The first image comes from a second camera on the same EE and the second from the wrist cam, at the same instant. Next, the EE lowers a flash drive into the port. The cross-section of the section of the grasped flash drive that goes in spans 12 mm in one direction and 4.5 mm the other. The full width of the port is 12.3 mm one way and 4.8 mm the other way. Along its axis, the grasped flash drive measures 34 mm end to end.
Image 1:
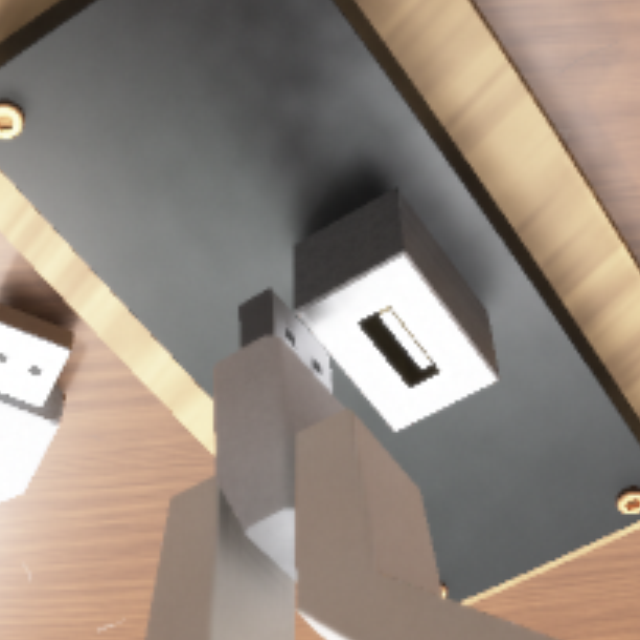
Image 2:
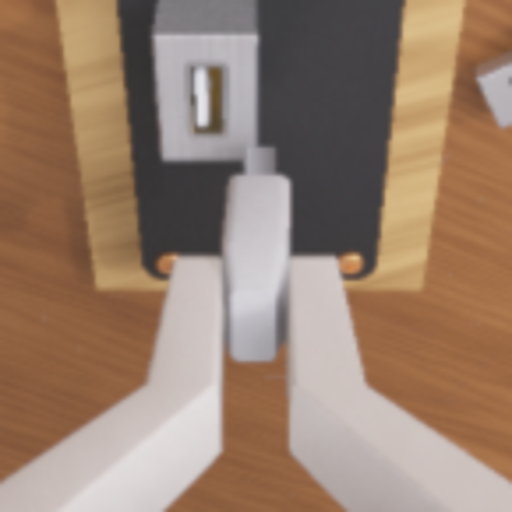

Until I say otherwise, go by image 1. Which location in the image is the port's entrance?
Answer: (399, 347)

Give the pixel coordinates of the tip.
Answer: (284, 329)

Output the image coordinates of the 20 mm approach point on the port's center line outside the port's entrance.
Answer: (410, 463)

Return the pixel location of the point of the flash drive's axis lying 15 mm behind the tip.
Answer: (291, 418)

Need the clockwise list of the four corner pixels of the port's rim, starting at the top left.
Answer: (354, 322), (389, 303), (443, 372), (409, 389)

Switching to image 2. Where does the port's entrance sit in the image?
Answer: (207, 101)

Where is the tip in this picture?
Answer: (261, 178)

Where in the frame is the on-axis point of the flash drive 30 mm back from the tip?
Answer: (254, 306)

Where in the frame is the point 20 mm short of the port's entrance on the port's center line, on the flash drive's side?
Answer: (201, 181)

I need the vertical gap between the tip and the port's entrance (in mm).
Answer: 4 mm

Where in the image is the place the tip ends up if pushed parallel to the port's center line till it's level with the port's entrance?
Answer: (261, 165)

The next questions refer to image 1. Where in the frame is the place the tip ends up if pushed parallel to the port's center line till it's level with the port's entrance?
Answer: (284, 310)

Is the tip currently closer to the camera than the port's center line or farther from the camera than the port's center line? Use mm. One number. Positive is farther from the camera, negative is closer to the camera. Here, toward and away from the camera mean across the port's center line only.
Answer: -6

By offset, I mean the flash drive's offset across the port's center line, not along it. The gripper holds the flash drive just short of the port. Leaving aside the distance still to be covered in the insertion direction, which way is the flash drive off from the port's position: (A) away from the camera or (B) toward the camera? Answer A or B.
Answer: B

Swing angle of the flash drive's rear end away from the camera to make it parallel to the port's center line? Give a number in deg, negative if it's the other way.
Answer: -1.5

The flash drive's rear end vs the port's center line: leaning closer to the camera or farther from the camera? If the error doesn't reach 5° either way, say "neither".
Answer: neither

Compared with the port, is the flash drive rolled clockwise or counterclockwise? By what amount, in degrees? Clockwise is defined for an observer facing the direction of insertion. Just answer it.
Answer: 0.0°

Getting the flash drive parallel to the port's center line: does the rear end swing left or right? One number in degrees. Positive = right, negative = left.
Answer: -3.3

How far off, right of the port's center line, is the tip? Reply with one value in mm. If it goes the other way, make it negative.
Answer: -13

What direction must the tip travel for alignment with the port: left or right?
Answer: right

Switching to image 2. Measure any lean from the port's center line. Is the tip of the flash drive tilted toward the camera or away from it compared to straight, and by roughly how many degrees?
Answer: Away from the camera, 3.0°

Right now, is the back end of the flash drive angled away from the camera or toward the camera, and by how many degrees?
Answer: Toward the camera, 3.0 degrees

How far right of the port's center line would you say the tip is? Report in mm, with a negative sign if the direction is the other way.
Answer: 9

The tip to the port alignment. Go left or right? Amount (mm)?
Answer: left, 9 mm

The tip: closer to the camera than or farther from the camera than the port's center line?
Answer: farther

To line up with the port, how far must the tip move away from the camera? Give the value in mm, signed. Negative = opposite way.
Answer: -12

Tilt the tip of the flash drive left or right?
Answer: Left

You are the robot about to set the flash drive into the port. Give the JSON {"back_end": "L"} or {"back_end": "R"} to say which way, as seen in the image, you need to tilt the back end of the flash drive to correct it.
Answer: {"back_end": "R"}
